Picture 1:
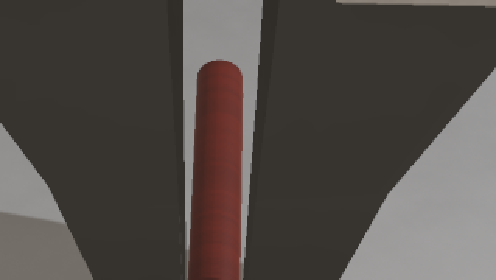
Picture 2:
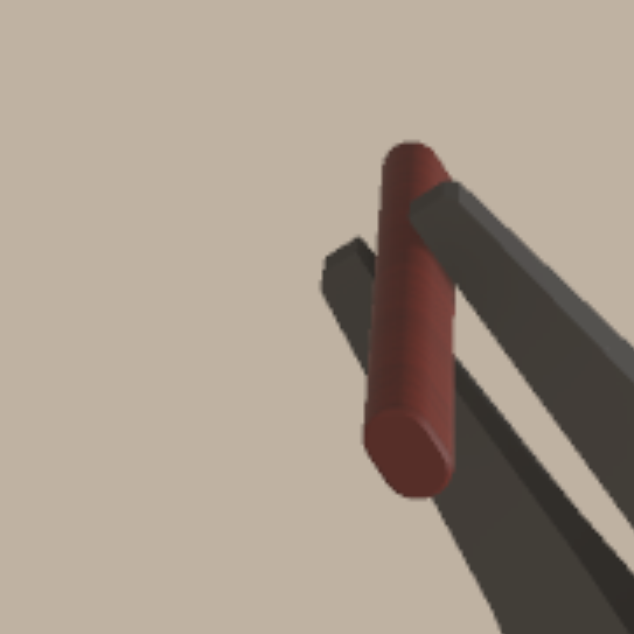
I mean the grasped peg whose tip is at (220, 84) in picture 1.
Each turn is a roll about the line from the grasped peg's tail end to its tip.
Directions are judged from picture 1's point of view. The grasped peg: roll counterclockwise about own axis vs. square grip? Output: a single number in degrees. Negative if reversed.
4.0
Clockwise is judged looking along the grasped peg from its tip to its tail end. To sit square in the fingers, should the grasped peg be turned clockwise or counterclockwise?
Counterclockwise
